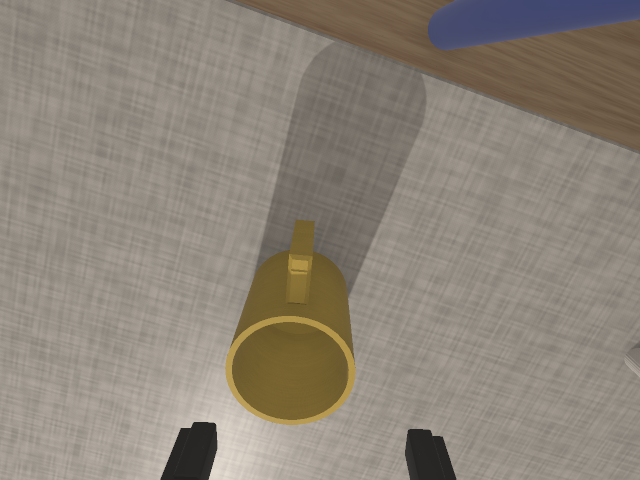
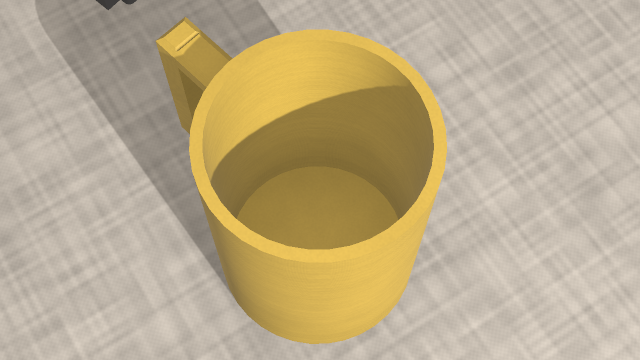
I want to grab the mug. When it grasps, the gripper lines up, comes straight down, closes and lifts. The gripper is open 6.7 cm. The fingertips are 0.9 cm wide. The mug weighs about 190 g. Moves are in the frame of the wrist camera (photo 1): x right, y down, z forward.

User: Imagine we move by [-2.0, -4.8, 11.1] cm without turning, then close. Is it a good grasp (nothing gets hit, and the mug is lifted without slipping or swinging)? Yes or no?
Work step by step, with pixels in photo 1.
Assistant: Open fingertips: [226, 275] and [338, 279]
Their height above the table: 4.5 cm
Way in: clear.
The fingers overlap it by 4.6 cm from their tips.
Width at the pads: 1.0 cm
Once gripped, the pads press on it head-on.
Weight: about 190 g
Center of mass: [296, 313], 2.6 cm horizontally from the middle of where it's gripped
The pads can hold that.
Answer: Yes
